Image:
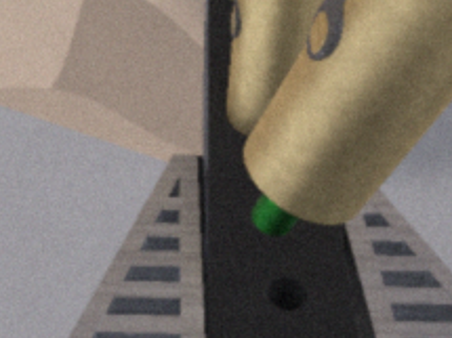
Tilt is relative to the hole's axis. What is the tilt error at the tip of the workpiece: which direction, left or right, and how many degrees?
Left, 20°
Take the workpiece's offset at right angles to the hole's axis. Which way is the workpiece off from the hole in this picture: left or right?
left
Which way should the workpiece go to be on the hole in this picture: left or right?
right
